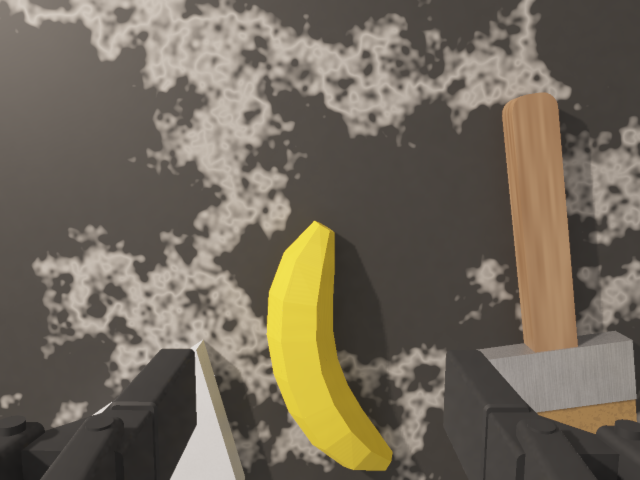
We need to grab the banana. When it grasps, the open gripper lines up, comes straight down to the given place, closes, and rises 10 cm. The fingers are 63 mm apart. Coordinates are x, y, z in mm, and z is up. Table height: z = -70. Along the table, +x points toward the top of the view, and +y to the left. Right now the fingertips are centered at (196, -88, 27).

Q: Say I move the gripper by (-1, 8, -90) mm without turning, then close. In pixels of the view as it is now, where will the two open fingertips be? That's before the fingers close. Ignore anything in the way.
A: (228, 303) and (376, 304)

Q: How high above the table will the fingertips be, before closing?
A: 7 mm

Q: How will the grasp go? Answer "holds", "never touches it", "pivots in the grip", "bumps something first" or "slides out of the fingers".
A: holds

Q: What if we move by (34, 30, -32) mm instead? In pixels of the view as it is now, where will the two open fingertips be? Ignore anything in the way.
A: (120, 239) and (326, 240)

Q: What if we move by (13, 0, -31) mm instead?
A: (219, 307) and (421, 308)

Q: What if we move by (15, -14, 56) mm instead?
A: (197, 443) and (629, 446)
